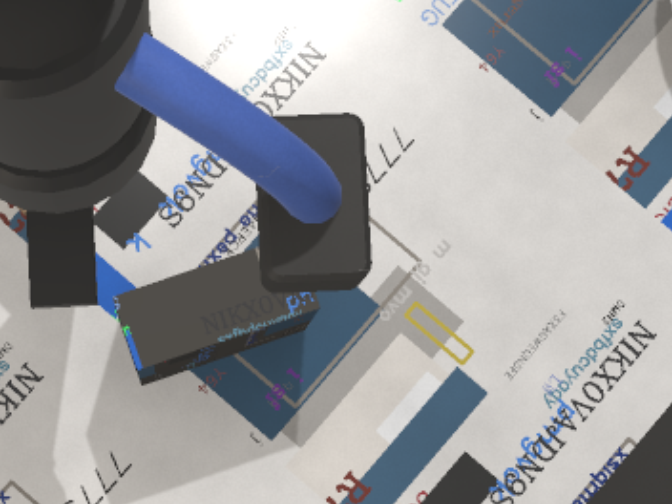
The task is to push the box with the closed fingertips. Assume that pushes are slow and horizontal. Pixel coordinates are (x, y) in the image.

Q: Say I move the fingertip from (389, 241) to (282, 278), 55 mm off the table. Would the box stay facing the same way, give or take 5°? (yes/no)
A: yes
